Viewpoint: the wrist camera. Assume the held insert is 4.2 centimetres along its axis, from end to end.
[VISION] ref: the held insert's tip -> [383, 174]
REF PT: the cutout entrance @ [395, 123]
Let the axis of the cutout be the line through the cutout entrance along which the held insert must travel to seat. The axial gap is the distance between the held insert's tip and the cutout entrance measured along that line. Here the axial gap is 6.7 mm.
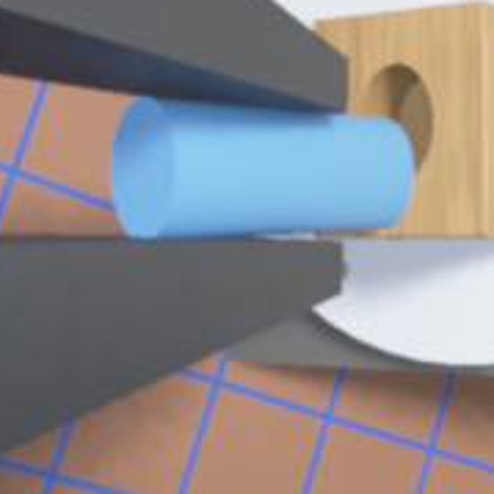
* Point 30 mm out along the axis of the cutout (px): [279, 97]
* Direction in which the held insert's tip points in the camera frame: [0.61, 0.00, 0.79]
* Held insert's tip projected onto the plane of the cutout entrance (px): [405, 176]
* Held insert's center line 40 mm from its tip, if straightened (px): [202, 150]
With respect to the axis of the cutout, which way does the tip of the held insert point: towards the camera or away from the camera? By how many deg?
Towards, 8 degrees
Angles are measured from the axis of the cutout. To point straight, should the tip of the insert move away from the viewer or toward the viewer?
away
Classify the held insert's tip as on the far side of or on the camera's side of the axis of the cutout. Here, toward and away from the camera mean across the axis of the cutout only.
Camera's side
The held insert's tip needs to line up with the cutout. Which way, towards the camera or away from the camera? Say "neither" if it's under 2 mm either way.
Away
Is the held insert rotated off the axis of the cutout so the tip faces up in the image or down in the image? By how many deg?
Up, 4 degrees
